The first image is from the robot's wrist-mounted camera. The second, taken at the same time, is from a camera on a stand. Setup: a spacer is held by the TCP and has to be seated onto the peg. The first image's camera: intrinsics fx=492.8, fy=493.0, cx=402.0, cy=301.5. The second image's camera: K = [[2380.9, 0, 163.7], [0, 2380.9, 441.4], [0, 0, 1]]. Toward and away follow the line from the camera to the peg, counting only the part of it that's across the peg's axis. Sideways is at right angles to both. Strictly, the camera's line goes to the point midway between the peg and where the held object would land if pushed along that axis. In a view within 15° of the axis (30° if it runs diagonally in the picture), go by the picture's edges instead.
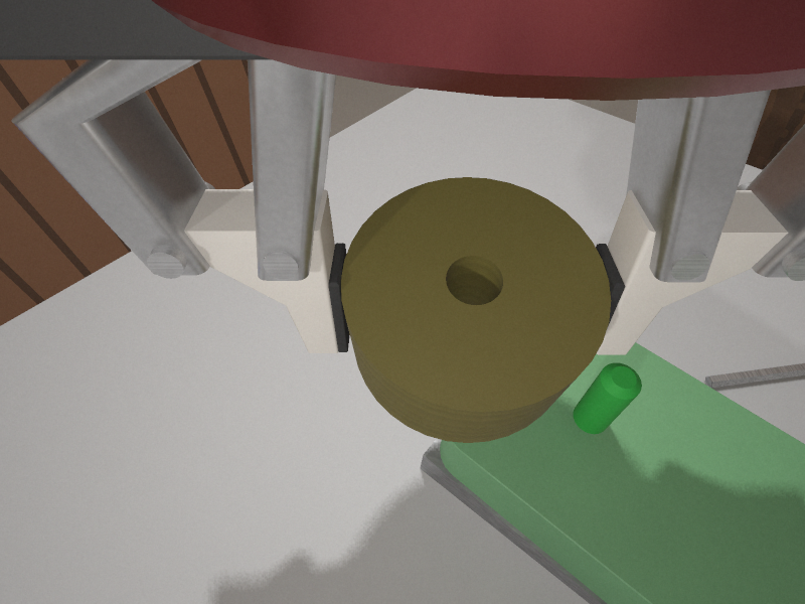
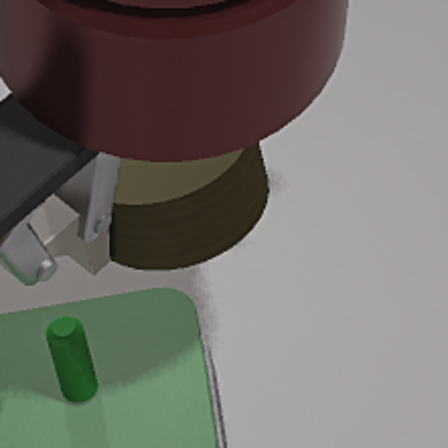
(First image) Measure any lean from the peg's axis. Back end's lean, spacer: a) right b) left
a
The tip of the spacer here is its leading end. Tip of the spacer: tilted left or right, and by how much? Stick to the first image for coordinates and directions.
Left by 3°
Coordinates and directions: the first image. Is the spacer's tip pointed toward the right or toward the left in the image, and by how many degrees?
Toward the left, 3°
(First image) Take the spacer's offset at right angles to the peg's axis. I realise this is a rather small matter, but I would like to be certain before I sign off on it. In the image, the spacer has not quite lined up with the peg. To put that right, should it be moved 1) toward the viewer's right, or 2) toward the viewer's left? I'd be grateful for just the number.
1
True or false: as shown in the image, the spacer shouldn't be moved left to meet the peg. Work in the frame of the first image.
True
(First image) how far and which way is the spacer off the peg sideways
29.9 mm left
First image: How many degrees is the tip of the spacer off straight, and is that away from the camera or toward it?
6°, away from the camera
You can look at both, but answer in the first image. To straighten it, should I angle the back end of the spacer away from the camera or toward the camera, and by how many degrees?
Away from the camera, 6 degrees
